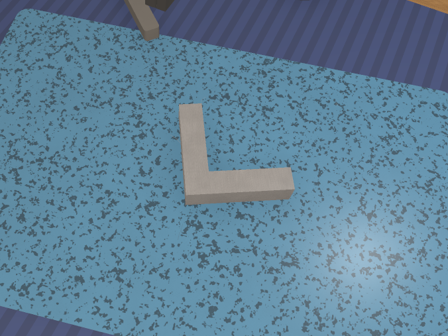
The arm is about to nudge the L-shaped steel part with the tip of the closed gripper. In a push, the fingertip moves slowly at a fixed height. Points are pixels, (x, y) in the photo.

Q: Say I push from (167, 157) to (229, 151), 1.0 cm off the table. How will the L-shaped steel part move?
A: It slides, and turns clockwise by about 35° (seen from above).

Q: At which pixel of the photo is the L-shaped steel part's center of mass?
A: (217, 166)

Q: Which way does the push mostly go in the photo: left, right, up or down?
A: right
